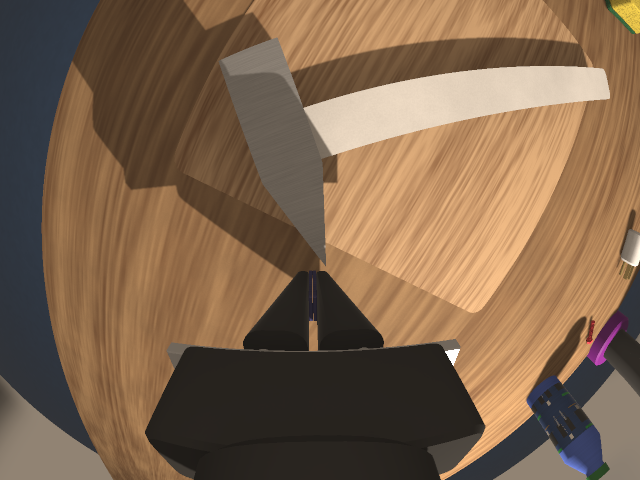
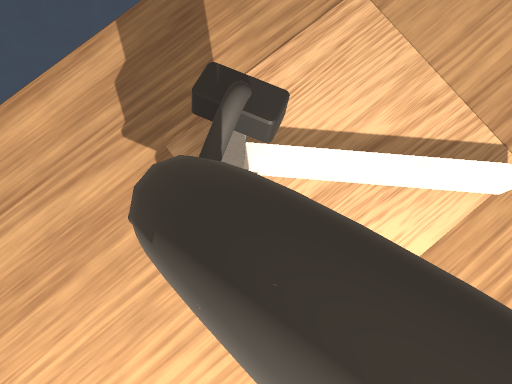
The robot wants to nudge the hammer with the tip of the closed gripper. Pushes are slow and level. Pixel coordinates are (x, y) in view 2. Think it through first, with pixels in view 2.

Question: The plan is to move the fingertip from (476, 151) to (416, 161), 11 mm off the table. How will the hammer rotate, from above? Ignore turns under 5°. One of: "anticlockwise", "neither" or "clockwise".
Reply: Center of mass: (248, 154)
Looking along the push, its line passes 32 mm left of the center of mass.
The fingertip meets that side 76° from head-on, so it slides along it, and the force ends up near the center of mass.
Answer: neither
